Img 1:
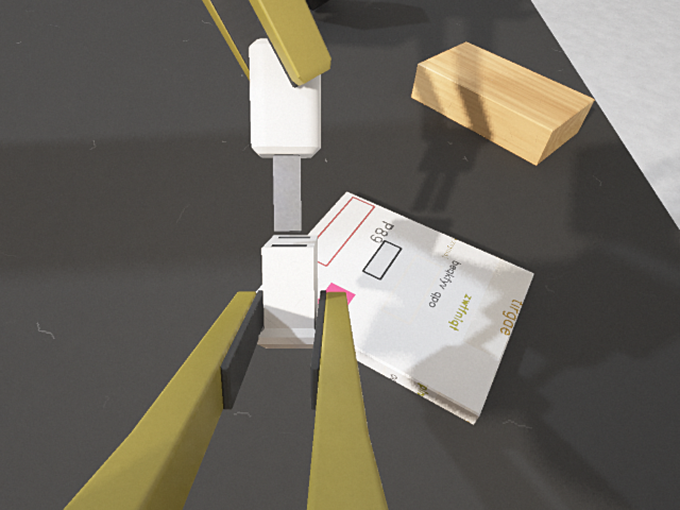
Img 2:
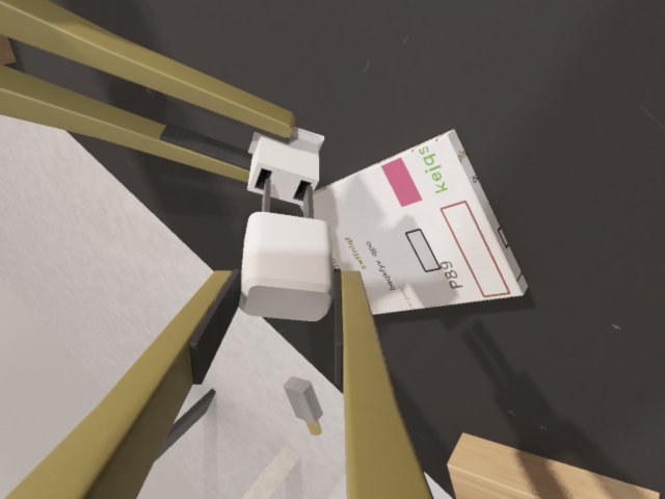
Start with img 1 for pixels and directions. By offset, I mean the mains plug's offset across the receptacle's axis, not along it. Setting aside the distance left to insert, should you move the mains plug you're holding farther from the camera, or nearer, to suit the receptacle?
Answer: Nearer

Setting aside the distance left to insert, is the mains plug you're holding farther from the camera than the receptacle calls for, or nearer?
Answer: Farther

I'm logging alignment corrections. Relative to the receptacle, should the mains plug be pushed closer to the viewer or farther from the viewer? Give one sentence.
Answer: It should be pushed closer to the viewer.

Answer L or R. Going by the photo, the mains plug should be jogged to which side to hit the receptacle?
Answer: R

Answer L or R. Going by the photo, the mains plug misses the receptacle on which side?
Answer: L

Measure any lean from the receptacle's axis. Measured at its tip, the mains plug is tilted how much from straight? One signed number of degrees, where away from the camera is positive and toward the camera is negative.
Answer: -2°

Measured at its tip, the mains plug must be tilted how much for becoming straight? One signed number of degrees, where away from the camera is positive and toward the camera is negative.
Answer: +2°

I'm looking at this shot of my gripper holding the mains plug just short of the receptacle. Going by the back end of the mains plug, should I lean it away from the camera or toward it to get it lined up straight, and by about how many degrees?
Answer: Toward the camera, 2°
